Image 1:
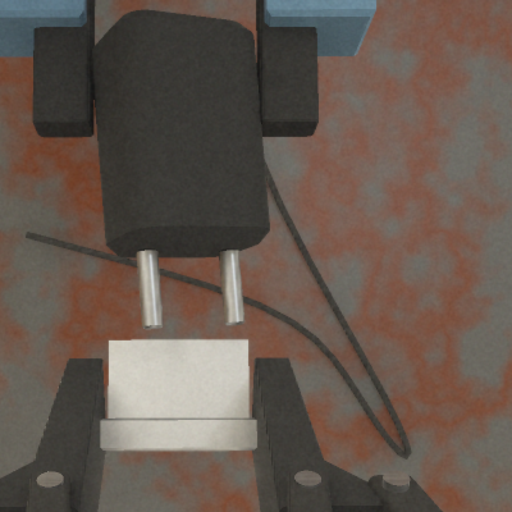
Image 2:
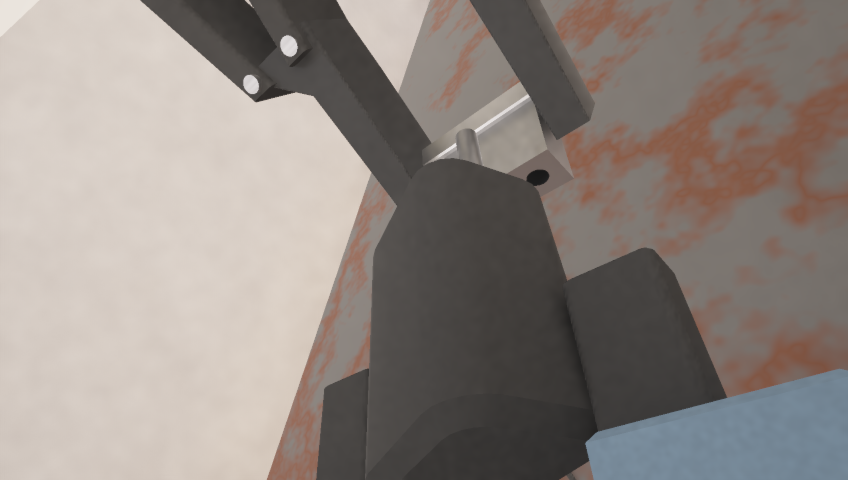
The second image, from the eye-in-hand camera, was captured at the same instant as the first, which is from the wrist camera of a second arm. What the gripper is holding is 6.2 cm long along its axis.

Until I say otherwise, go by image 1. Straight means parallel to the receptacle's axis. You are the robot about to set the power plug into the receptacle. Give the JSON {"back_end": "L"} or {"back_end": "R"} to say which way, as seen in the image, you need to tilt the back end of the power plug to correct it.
{"back_end": "R"}
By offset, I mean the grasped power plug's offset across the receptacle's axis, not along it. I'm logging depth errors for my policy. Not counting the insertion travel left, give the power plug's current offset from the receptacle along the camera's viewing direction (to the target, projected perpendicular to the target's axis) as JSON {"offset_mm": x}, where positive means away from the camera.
{"offset_mm": -16}
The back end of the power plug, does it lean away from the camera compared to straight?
No
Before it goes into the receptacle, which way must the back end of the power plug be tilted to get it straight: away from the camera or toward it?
The back end must be tilted 4° away from the camera.
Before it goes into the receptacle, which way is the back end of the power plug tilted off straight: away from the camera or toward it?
The back end is tilted 4° toward the camera.
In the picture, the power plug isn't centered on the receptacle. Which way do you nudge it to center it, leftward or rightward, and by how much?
Leftward, 4 mm
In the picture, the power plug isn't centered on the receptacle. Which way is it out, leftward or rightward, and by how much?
Rightward, 4 mm
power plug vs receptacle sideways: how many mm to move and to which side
4 mm, left
